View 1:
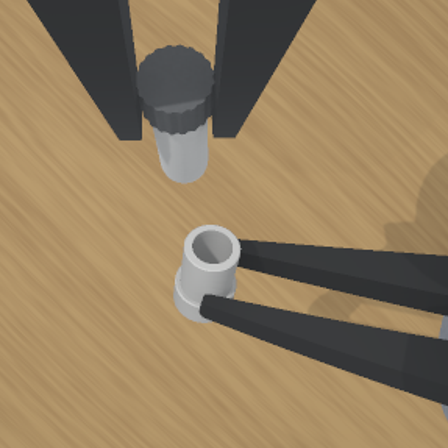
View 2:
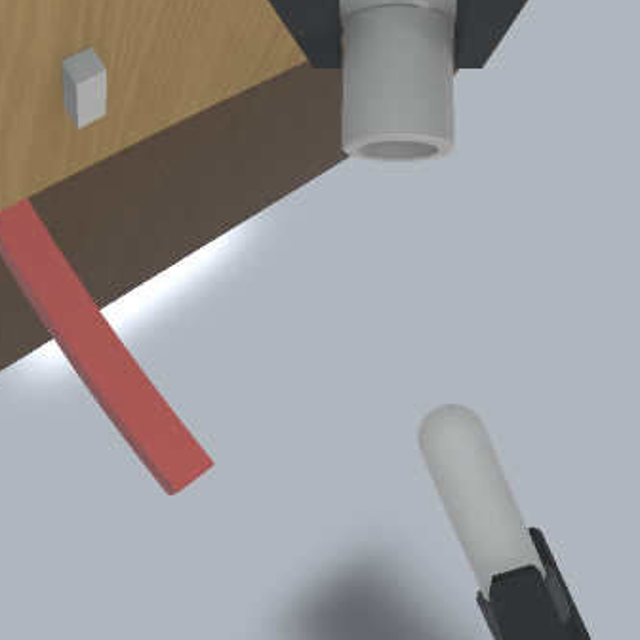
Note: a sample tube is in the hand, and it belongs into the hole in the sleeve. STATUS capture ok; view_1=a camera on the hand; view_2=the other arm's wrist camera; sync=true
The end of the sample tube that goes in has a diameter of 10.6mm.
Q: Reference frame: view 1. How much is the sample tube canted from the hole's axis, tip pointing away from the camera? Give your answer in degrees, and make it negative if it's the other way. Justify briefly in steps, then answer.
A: Tip at (185, 167)
30 mm back along its center line: (178, 108)
If it were straight, that would be at (195, 64)
The difference has a component of 37.4 px closer to the camera
At about 3.39 px/mm, that's 37.4 / 3.39 = 11.0 mm
Its rear end leans asin(11.0 / 30) = 22° that way, so its tip points farther from the camera
=> 22
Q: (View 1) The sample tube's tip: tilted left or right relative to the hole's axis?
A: right
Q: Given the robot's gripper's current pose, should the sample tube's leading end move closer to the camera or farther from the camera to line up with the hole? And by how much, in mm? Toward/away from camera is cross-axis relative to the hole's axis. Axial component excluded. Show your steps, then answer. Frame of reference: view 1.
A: View 1: tip at (185, 167), hole at (212, 246)
View 2: tip at (439, 407), hole at (398, 150)
Let g be the gap along the axis, d the offset away from view 1's camera, and s the offset to the right in view 1
s ≈ -9.8 mm
In view 1 it looks 16.7 mm out along the axis: 0.57 g + 0.82 d + 0.04 s = 16.7
In view 2 it looks 39.4 mm out along the axis: 0.97 g + 0.01 d - 0.23 s = 39.4
Solving: g = 38.4 mm, d = -5.8 mm
=> 5.8 mm farther
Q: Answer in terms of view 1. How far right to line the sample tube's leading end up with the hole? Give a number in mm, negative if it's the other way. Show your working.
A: Tip at (185, 167), hole at (212, 246)
Gap along the axis ≈ 38.2 mm
Pushed straight in, it lands at (175, 258)
Its miss has a component of 34.5 px left
Scale that way ≈ 3.52 px/mm
Offset = 34.5 / 3.52 = 9.8 mm
=> 9.8
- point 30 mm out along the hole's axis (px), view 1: (225, 178)
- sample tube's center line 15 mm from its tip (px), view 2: (474, 491)
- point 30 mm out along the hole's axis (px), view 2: (398, 359)
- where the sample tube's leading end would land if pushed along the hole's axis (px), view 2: (437, 164)
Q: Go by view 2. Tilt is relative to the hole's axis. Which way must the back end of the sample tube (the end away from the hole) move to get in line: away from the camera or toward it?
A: Toward it
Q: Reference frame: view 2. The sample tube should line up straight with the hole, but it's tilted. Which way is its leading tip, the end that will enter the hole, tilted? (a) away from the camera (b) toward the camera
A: b
